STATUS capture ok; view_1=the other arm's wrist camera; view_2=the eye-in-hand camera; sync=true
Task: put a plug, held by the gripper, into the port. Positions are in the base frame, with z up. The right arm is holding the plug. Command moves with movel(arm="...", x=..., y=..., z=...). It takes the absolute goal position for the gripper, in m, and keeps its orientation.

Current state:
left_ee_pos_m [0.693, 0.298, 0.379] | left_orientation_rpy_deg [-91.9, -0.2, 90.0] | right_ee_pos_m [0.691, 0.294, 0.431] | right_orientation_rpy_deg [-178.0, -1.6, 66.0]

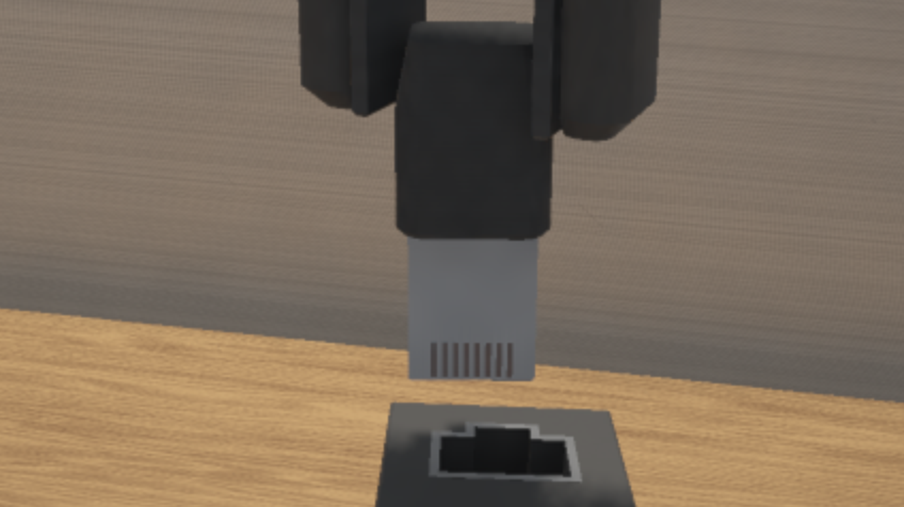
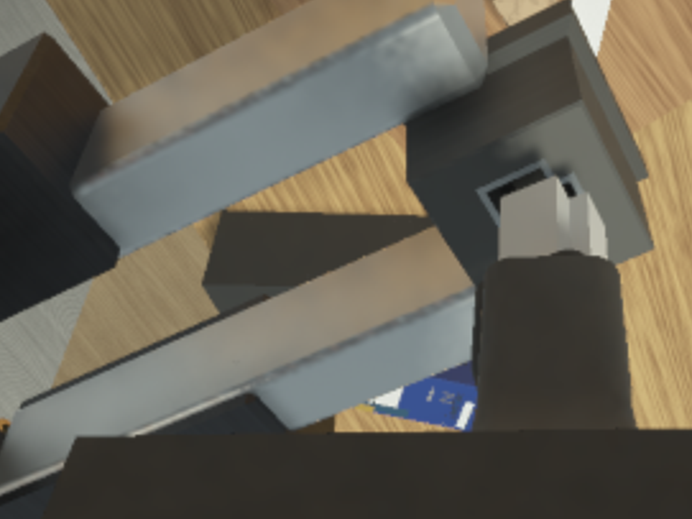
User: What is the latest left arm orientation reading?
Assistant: [-91.9, -0.2, 90.0]
